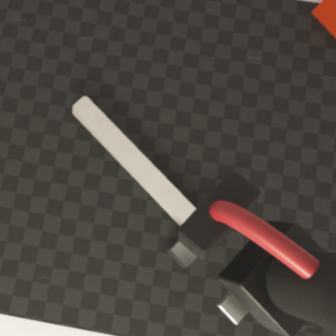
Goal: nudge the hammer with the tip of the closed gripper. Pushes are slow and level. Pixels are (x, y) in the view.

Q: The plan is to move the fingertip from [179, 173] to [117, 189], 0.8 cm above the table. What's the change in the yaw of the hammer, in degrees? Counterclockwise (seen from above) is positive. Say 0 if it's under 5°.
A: 34

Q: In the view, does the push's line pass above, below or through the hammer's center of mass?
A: Above it

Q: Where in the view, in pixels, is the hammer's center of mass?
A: [193, 225]

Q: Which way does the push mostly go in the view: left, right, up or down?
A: left
